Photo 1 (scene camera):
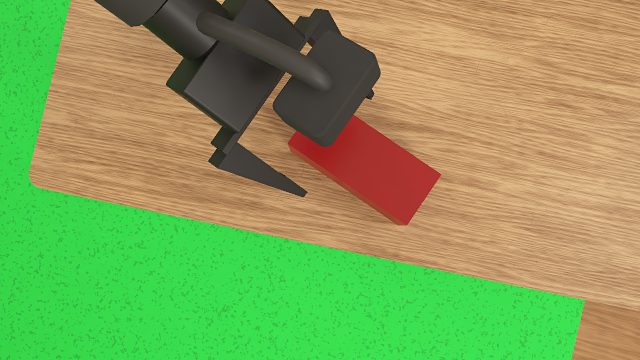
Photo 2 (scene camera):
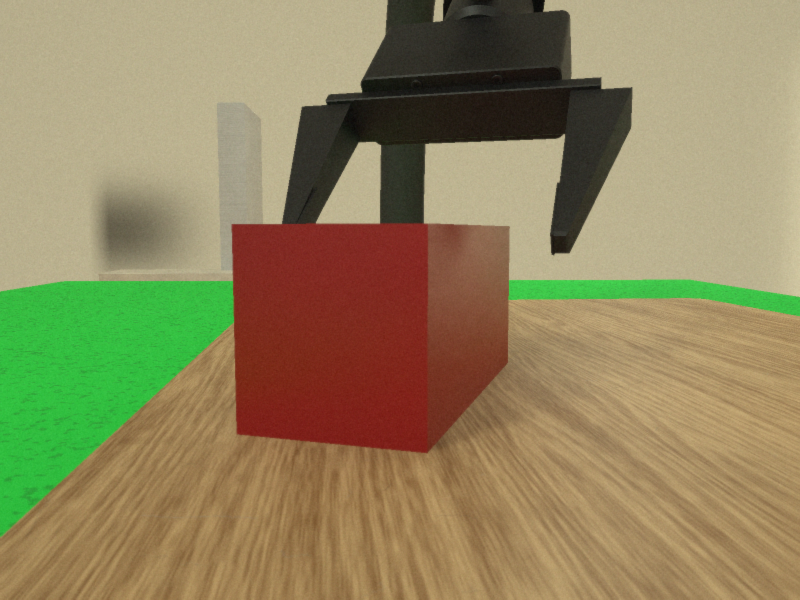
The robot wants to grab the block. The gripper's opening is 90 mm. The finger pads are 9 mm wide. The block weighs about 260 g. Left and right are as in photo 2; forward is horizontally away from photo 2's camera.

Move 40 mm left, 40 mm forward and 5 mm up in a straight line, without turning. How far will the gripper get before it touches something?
About 22 mm
